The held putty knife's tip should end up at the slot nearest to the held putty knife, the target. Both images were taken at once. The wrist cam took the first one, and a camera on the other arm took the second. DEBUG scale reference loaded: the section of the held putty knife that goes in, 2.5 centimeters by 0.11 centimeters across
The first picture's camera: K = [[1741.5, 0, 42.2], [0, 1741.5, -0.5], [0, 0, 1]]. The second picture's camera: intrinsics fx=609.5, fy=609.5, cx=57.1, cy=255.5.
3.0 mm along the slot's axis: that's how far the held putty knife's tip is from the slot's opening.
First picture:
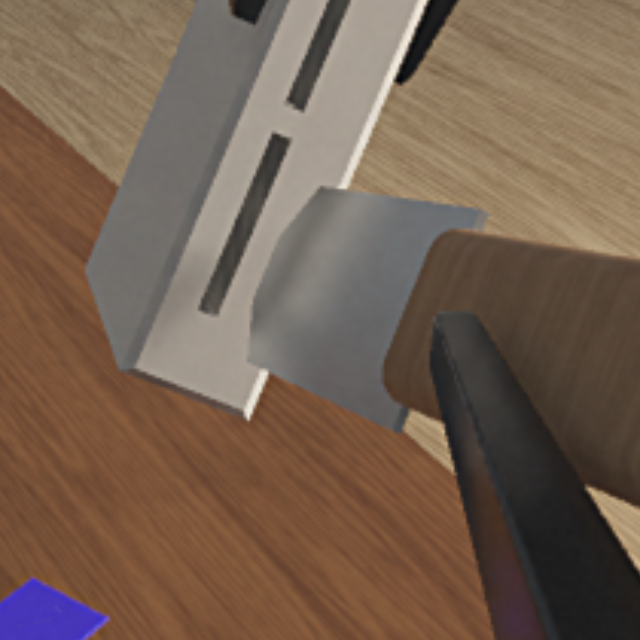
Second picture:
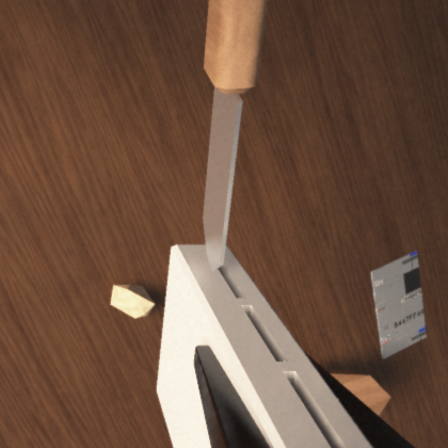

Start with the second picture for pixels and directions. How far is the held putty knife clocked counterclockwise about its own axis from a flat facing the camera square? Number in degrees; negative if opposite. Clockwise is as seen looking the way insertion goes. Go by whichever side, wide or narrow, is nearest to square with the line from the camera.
14.2
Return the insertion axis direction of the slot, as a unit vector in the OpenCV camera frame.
[-0.02, 0.91, 0.41]
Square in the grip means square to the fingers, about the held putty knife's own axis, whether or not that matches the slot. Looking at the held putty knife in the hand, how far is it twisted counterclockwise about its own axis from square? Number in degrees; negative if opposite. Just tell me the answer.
-24.2
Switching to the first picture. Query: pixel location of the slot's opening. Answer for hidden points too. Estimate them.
x=244, y=225
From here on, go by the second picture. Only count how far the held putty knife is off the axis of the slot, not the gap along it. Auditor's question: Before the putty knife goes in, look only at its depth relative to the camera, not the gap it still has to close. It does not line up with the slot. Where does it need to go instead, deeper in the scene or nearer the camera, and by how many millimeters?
Nearer the camera, 2.4 mm
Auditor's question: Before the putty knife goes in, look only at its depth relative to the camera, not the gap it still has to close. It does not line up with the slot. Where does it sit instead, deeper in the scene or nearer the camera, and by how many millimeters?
Deeper in the scene, 2.4 mm
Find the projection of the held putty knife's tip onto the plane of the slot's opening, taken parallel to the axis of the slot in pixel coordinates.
x=209, y=270
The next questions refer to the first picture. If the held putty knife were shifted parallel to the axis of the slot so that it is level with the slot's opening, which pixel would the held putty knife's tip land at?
x=263, y=264
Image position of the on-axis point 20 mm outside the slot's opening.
x=272, y=258
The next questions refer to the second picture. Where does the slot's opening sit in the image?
x=227, y=276
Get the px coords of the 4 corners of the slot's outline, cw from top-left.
x=211, y=258, x=220, y=258, x=246, y=298, x=236, y=298
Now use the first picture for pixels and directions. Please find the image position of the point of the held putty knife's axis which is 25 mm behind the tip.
x=334, y=289
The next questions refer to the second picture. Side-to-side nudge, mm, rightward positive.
5.6 mm
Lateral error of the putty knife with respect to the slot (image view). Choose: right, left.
Left
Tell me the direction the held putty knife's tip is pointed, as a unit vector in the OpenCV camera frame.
[0.06, 0.82, 0.57]
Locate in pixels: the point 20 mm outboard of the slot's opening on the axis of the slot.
x=236, y=214
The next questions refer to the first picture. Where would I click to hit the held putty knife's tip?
x=267, y=269
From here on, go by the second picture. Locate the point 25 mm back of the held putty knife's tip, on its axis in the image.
x=217, y=189
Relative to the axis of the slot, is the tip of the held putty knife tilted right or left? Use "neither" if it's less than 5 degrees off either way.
neither
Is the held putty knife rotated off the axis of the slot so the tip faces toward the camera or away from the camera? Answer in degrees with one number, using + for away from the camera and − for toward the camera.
11.4
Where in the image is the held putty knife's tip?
x=210, y=262
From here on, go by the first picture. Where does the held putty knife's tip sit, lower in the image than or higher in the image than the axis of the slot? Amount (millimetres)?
Lower, 5.5 mm
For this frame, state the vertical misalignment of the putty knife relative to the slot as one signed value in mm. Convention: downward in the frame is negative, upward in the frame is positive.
-5.5 mm
